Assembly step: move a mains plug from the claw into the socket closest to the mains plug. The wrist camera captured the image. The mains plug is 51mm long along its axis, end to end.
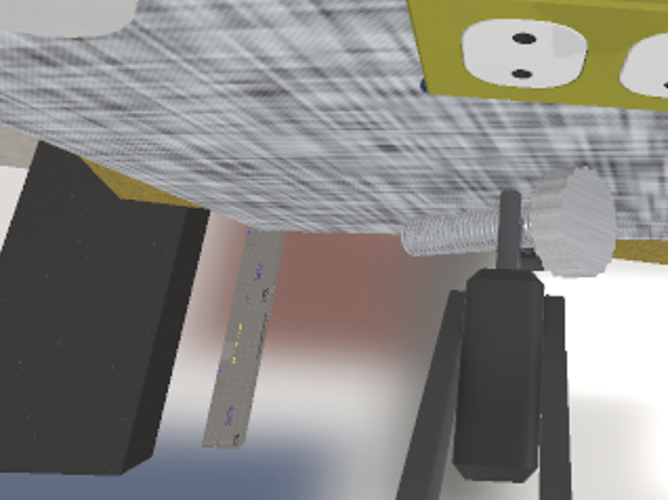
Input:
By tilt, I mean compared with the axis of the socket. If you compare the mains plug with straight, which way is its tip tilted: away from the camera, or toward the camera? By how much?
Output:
Away from the camera, 2 degrees
